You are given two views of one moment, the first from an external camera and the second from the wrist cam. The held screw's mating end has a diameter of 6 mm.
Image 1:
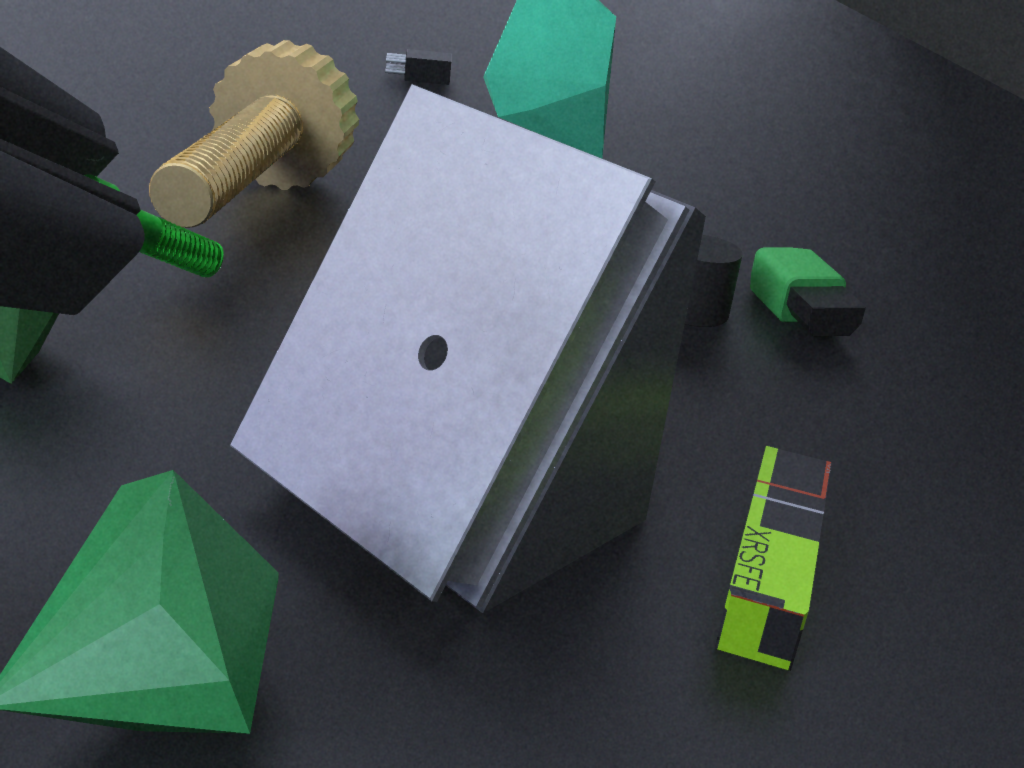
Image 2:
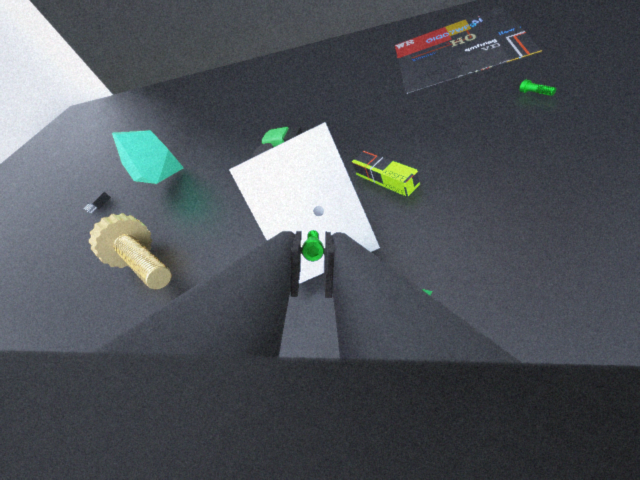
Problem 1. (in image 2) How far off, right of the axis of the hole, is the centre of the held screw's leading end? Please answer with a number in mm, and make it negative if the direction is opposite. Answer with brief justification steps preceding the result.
Tip at (313, 235), hole at (318, 211)
Gap along the axis ≈ 54.3 mm
Pushed straight in, it lands at (314, 213)
Its miss has a component of 4.6 px left
Scale that way ≈ 1.58 px/mm
Offset = 4.6 / 1.58 = 2.9 mm
So: -2.9
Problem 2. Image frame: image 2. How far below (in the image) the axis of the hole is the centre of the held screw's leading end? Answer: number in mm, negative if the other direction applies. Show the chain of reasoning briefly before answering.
Tip at (313, 235), hole at (318, 211)
Gap along the axis ≈ 54.3 mm
Pushed straight in, it lands at (314, 213)
Its miss has a component of 2.5 px down in the image
Scale that way ≈ 1.56 px/mm
Offset = 2.5 / 1.56 = 1.6 mm
So: 1.6
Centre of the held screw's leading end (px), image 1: (211, 260)
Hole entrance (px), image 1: (432, 352)
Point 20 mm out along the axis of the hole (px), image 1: (366, 325)
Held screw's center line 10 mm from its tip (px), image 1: (160, 239)
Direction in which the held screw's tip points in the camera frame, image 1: [0.54, 0.22, 0.81]
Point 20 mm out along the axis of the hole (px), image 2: (318, 217)
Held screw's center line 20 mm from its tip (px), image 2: (312, 247)
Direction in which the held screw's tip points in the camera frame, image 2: [-0.01, -0.27, 0.96]
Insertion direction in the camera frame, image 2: [-0.01, -0.27, 0.96]
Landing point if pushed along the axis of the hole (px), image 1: (420, 346)
